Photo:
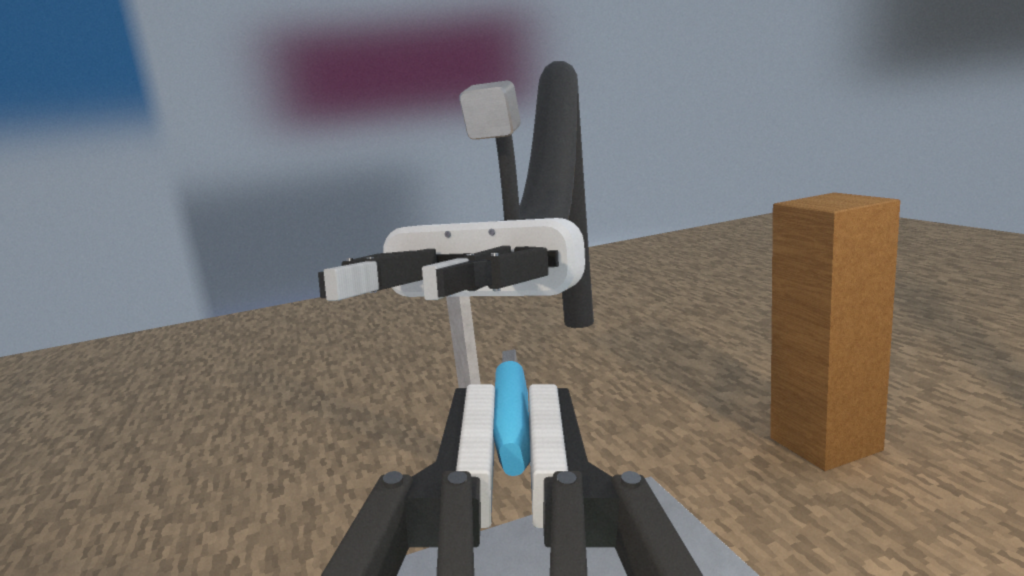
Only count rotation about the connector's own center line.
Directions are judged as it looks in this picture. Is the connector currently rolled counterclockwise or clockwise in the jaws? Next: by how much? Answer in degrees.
11° counterclockwise
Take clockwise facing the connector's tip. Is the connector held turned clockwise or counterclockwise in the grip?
Clockwise
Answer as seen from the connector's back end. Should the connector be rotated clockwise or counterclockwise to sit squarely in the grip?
Clockwise
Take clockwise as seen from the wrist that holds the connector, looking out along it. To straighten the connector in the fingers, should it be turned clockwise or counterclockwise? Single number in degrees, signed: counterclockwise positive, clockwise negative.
-11
